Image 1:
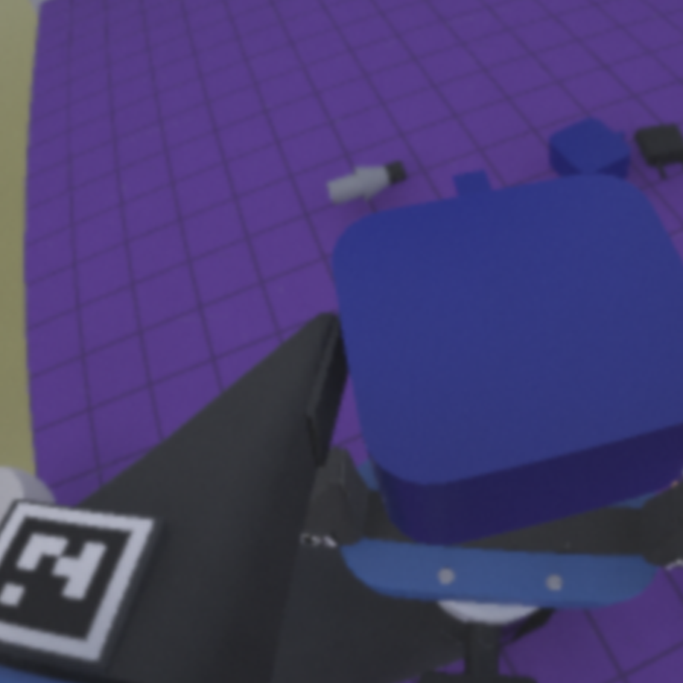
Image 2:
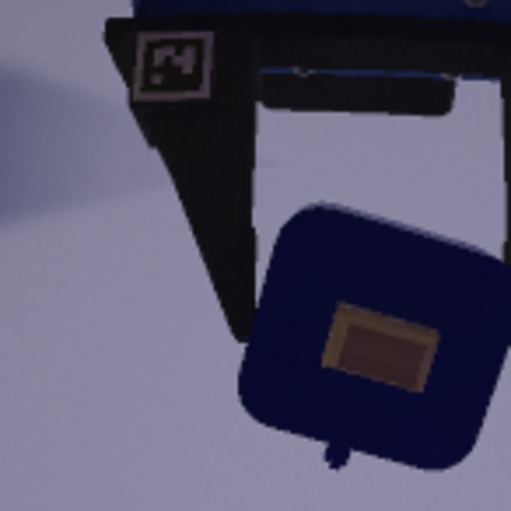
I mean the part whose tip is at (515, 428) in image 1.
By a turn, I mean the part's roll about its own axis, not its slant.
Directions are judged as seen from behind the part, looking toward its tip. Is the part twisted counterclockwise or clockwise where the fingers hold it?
counterclockwise
